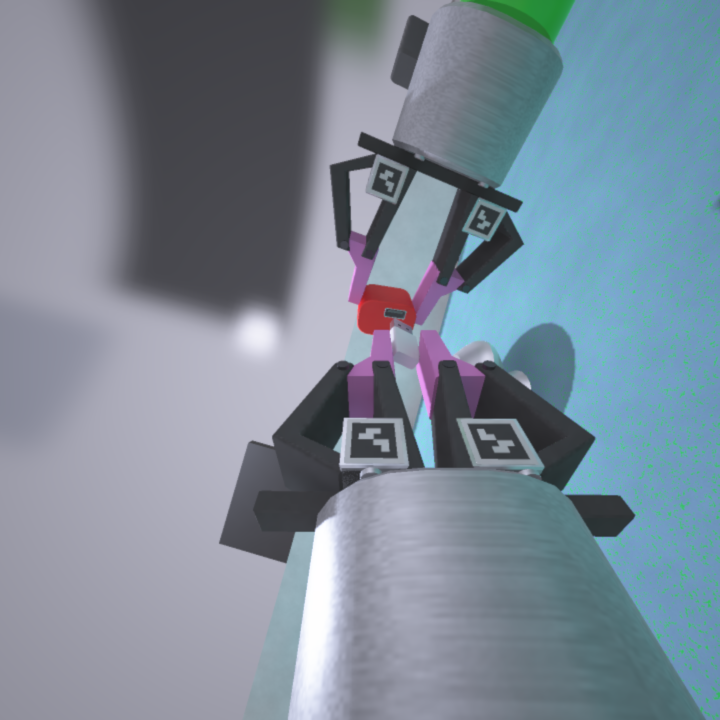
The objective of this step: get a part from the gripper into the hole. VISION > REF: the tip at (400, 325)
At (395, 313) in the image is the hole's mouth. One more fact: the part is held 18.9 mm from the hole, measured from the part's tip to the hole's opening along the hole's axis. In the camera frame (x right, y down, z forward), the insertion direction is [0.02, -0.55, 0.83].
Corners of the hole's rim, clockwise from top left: (386, 308), (405, 311), (403, 318), (384, 315)
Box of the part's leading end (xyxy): [389, 317, 411, 332]
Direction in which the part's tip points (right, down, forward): [0.05, -0.58, 0.81]
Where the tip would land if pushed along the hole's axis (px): (397, 311)
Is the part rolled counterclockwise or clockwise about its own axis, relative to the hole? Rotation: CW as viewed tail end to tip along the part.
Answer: Clockwise
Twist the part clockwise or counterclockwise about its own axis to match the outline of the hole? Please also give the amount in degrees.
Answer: Counterclockwise, 19 deg
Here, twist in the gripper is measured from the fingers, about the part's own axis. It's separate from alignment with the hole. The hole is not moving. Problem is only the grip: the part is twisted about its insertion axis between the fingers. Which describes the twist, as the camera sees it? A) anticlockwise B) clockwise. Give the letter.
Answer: B
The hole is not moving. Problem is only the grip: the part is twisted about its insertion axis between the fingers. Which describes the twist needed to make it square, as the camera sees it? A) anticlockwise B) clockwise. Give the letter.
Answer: A
